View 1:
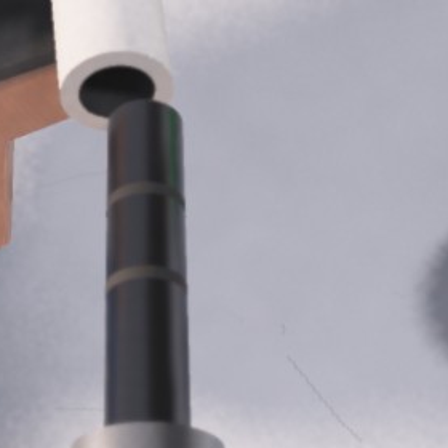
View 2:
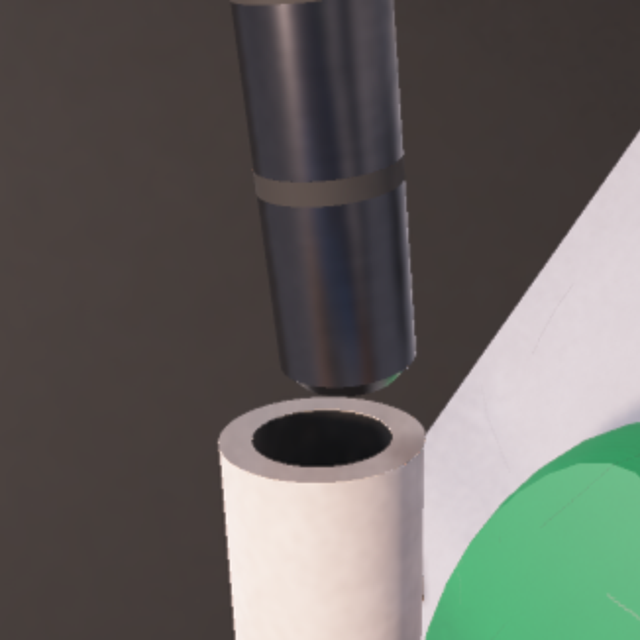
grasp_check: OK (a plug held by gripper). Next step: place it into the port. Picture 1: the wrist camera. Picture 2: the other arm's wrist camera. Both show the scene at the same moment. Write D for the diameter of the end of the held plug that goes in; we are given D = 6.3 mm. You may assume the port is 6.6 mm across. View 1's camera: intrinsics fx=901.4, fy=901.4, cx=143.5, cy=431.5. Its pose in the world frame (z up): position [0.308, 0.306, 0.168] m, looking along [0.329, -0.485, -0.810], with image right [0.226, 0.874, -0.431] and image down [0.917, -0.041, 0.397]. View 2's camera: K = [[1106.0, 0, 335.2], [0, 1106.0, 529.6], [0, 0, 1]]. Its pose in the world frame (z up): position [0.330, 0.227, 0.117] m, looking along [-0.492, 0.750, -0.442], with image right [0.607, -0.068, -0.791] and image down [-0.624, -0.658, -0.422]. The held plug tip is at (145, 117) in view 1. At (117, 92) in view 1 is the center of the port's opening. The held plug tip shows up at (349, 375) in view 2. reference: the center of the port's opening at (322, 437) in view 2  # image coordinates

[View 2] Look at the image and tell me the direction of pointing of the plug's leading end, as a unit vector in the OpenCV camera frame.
[0.10, 0.83, 0.54]

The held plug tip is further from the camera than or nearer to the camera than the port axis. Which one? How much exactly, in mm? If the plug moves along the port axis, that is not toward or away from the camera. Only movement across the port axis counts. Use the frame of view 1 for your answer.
1 mm further

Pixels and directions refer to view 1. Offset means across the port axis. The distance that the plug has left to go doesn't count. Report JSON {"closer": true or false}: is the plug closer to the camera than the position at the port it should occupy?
{"closer": false}

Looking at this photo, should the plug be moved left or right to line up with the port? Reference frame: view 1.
It should be moved left.

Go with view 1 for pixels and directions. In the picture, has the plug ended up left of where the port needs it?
No

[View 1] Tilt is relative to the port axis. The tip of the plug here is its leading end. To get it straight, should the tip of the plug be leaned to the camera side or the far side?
Lean it 2° to the camera side.

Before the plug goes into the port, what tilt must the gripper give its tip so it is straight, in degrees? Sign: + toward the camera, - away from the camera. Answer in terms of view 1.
+2°

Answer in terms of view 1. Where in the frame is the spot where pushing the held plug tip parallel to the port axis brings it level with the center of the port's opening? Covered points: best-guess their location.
(142, 94)

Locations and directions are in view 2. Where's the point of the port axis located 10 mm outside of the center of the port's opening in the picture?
(314, 221)

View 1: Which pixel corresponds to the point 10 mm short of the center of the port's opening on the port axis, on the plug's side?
(128, 193)

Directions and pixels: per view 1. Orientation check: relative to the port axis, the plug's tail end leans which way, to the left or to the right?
left

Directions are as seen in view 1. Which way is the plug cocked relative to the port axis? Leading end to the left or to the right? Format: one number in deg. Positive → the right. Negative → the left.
5

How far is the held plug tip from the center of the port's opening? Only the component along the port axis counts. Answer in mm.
2 mm

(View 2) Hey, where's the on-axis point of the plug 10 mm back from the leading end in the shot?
(327, 159)

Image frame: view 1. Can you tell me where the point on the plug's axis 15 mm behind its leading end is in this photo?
(146, 271)

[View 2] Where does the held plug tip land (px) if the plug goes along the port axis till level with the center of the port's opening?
(350, 422)
